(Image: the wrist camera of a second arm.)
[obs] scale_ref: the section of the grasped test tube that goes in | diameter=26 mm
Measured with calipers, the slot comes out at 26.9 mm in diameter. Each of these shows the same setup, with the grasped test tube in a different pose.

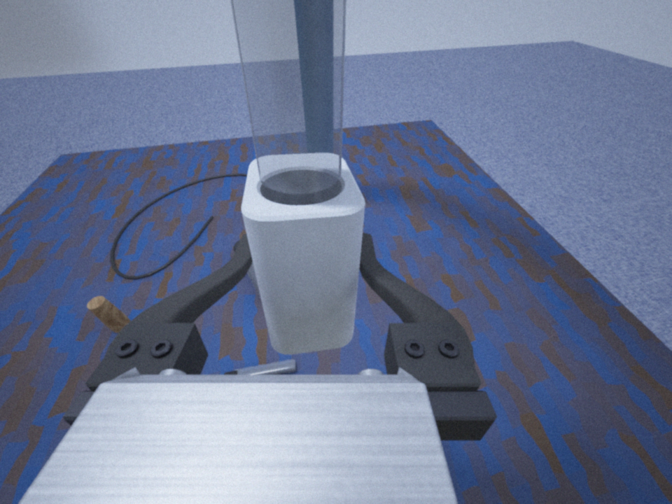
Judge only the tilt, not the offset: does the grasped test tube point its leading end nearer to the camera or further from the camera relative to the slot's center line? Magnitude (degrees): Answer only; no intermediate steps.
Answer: 0 degrees
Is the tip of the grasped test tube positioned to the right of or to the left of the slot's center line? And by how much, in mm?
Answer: 0 mm
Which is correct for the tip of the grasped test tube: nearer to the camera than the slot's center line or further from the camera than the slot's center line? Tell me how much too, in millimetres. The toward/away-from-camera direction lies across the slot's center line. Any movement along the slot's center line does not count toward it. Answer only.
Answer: 0 mm
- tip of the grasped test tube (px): [300, 177]
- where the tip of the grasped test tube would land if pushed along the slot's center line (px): [301, 183]
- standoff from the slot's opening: 2 mm

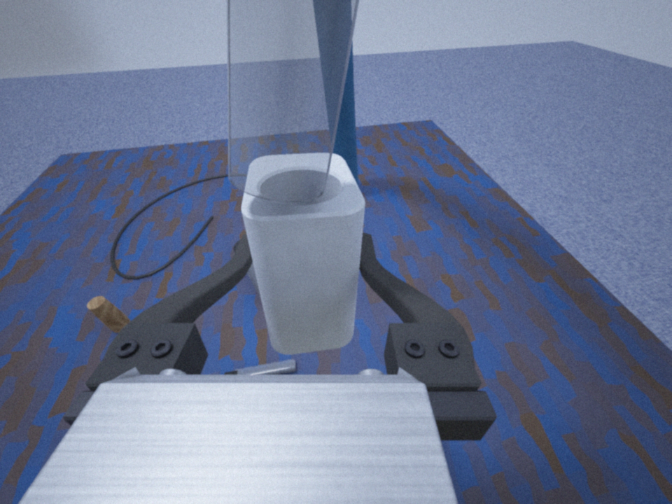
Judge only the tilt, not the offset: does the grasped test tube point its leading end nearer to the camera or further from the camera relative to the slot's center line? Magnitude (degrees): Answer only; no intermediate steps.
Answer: 6 degrees nearer
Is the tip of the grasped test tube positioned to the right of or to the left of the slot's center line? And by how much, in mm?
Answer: 7 mm left
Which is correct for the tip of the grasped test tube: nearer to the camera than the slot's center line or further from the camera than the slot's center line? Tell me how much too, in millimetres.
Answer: 13 mm nearer
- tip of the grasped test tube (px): [278, 184]
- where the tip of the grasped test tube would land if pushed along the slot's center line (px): [281, 205]
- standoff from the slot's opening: 6 mm

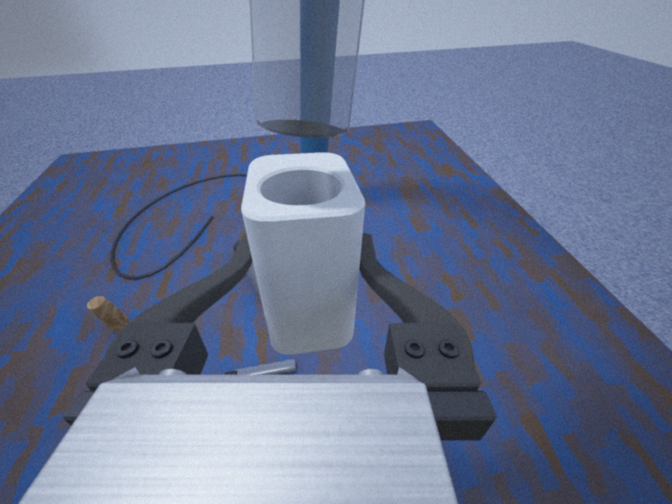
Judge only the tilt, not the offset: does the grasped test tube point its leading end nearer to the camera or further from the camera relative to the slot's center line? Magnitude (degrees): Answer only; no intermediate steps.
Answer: 5 degrees nearer
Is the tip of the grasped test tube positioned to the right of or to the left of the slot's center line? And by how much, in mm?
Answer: 2 mm right
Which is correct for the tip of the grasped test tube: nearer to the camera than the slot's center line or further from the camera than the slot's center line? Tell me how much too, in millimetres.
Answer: 2 mm nearer
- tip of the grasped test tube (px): [303, 127]
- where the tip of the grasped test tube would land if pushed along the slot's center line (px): [306, 186]
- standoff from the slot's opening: 18 mm

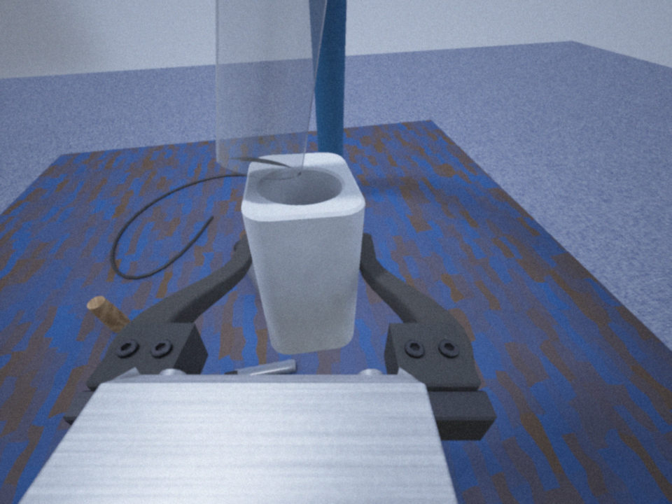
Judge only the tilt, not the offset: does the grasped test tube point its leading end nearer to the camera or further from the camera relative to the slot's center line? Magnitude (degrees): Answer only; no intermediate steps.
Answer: 7 degrees nearer
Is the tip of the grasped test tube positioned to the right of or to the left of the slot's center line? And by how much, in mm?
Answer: 12 mm left
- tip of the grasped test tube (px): [260, 167]
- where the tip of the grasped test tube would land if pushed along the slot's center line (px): [263, 184]
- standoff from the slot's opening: 6 mm

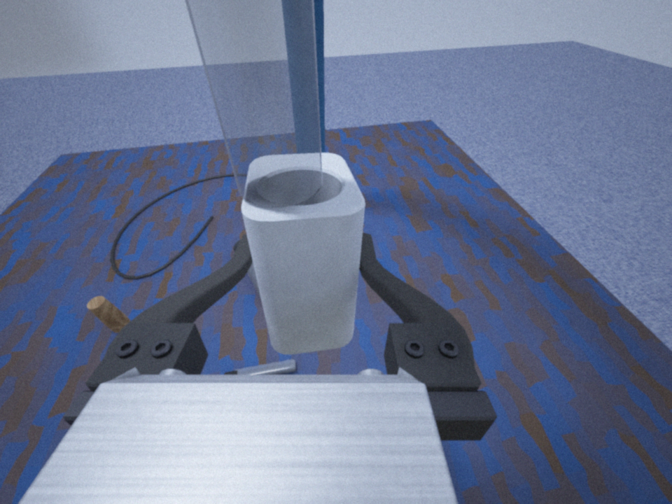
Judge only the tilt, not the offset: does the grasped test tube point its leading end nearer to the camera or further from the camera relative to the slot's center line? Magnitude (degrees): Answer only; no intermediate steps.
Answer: 4 degrees further
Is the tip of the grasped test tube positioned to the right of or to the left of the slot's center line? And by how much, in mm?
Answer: 6 mm left
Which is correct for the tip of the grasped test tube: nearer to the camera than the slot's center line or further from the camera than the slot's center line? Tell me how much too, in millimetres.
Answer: 3 mm nearer
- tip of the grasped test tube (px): [281, 185]
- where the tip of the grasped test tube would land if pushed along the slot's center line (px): [282, 189]
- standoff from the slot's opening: 1 mm

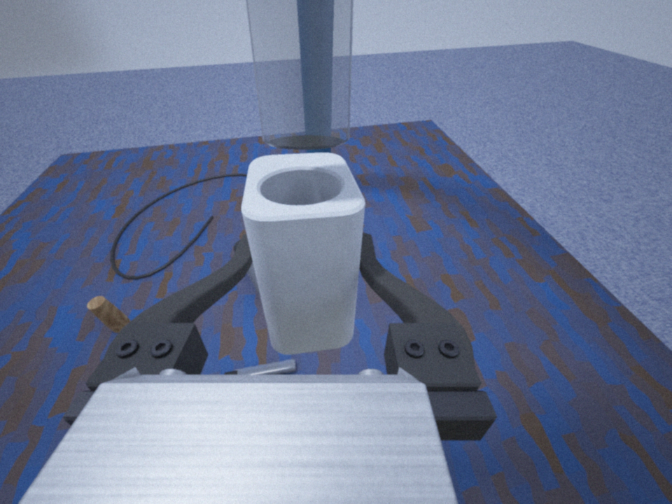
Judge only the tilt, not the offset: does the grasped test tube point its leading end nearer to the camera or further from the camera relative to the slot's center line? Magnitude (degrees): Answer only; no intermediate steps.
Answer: 8 degrees nearer
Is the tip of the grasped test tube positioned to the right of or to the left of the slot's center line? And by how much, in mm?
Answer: 2 mm right
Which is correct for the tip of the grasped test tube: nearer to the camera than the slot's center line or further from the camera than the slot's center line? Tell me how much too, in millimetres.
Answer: 1 mm further
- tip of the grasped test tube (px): [306, 141]
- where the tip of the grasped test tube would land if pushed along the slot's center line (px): [308, 181]
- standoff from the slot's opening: 13 mm

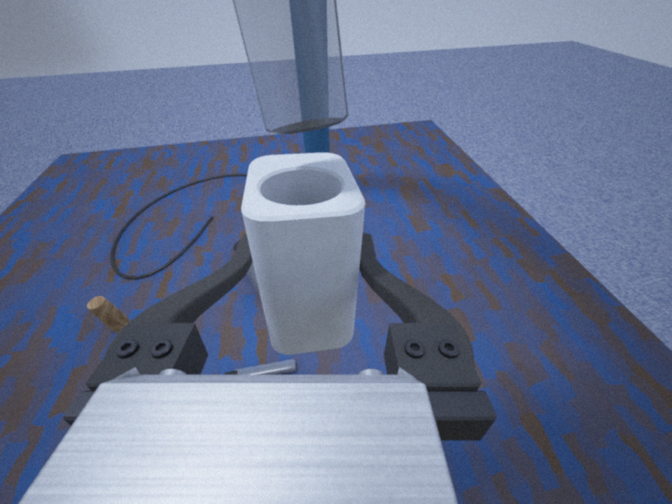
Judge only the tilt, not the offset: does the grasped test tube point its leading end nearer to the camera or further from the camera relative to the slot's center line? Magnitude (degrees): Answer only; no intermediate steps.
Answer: 7 degrees nearer
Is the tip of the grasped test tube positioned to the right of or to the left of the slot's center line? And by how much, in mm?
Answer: 3 mm right
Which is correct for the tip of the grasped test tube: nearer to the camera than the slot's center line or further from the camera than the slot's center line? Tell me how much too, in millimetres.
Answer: 7 mm further
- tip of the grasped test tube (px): [307, 125]
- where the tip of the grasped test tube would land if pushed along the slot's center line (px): [309, 174]
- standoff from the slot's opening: 16 mm

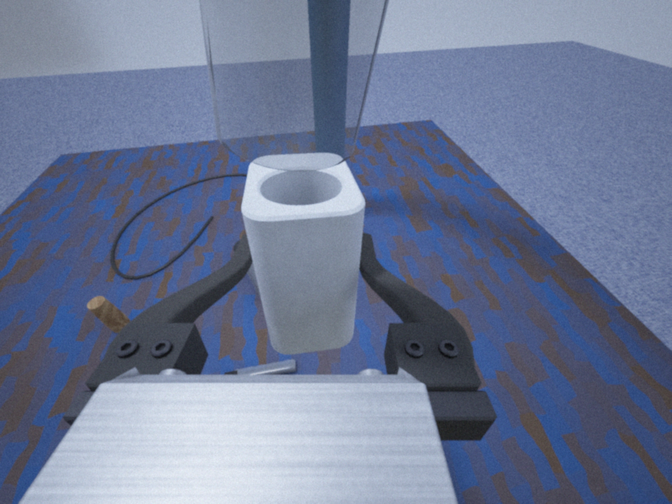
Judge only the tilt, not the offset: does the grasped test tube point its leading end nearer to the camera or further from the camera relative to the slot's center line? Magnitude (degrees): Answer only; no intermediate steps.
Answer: 8 degrees further
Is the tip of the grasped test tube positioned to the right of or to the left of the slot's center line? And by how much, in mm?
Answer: 2 mm left
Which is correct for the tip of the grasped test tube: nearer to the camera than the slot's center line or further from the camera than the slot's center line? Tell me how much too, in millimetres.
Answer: 29 mm nearer
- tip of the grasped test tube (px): [288, 139]
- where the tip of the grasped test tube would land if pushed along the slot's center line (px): [296, 236]
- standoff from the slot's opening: 23 mm
